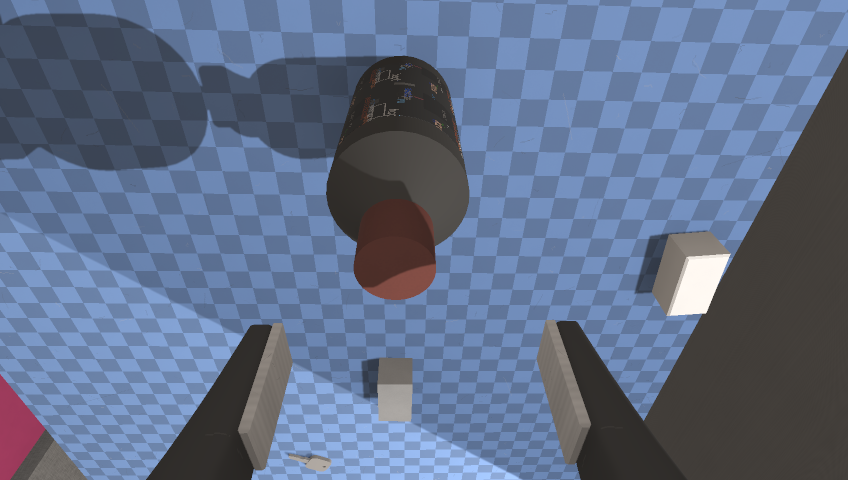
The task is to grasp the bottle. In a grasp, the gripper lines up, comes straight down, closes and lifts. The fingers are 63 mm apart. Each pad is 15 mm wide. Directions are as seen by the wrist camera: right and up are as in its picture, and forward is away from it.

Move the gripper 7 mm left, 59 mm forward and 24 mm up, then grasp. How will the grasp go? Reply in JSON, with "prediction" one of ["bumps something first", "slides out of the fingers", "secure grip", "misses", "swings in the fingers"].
{"prediction": "secure grip"}
